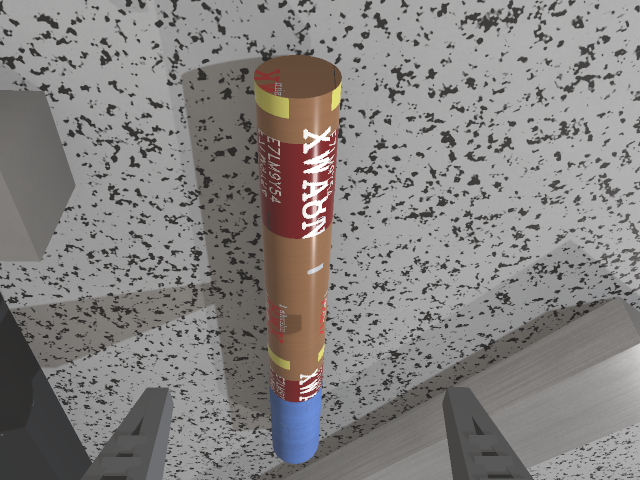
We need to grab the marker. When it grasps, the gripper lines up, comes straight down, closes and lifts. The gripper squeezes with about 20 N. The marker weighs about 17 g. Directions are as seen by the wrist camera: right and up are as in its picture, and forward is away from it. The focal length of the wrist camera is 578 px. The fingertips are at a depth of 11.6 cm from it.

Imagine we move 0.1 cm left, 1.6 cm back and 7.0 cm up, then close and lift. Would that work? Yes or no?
No

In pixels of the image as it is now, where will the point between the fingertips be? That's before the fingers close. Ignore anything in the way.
[299, 17]

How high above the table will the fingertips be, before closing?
0.5 cm
